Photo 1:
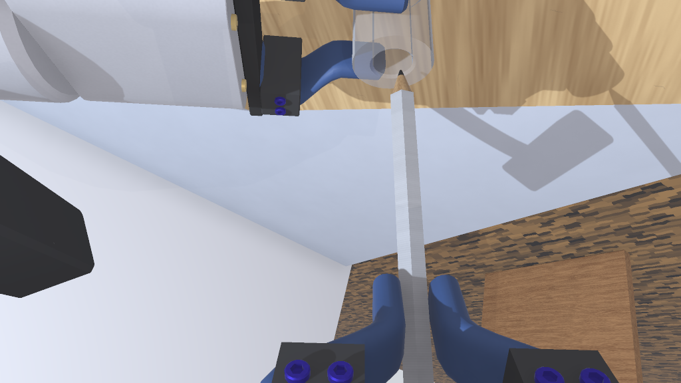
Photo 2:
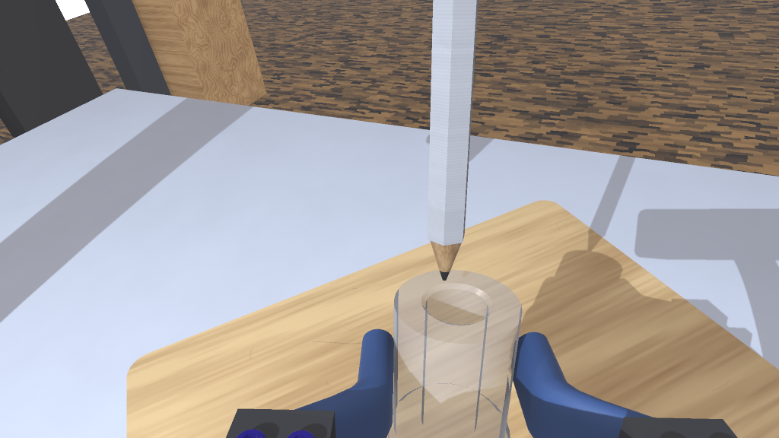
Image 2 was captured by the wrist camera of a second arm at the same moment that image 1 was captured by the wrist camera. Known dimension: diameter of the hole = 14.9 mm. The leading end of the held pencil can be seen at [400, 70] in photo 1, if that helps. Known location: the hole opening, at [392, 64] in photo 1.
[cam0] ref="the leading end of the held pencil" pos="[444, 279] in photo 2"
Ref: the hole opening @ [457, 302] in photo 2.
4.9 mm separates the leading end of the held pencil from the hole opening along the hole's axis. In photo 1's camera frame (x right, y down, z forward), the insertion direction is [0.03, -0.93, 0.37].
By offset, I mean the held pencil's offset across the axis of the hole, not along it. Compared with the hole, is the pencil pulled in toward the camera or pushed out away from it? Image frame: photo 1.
Pulled in
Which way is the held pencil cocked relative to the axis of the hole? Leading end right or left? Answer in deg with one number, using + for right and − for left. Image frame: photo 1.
-1
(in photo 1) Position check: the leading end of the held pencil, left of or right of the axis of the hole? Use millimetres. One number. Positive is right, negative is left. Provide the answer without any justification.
3
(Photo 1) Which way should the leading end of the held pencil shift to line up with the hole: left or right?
left
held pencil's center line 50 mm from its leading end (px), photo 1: [408, 200]
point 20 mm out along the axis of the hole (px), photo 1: [393, 110]
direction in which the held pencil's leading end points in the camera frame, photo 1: [0.01, -0.93, 0.38]
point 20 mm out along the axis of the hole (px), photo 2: [462, 226]
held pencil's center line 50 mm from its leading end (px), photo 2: [453, 58]
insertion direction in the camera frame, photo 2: [0.00, 0.91, 0.42]
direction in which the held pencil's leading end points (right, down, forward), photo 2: [0.01, 0.91, 0.40]
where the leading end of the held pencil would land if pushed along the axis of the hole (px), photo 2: [443, 297]
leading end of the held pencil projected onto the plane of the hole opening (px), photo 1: [400, 59]
